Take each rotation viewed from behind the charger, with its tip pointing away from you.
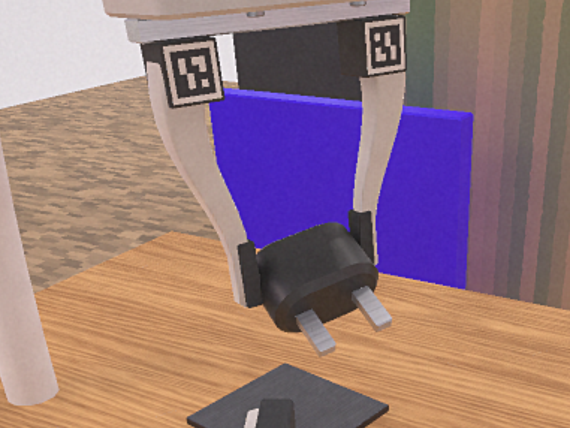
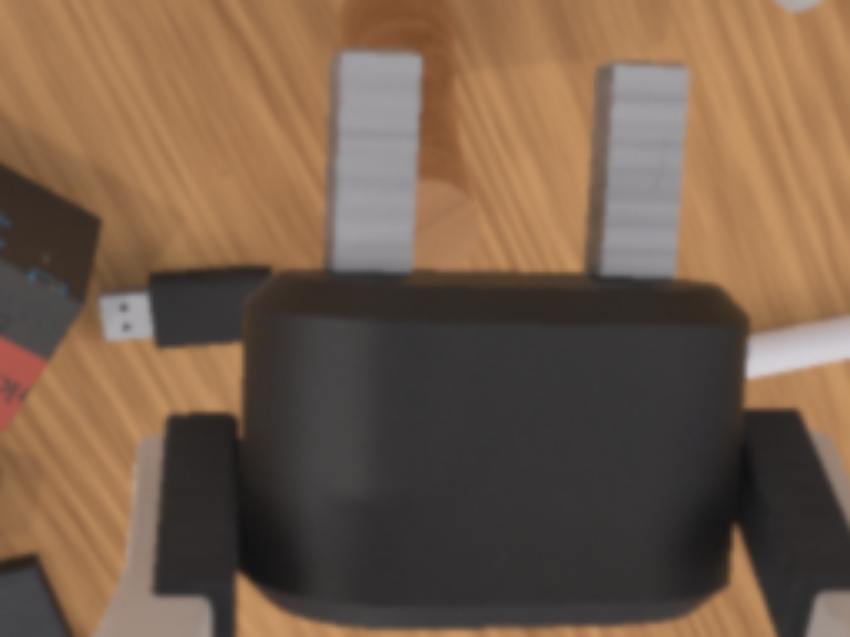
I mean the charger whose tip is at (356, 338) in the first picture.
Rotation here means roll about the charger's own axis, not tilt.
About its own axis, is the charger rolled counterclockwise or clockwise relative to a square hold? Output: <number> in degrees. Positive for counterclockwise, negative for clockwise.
-11
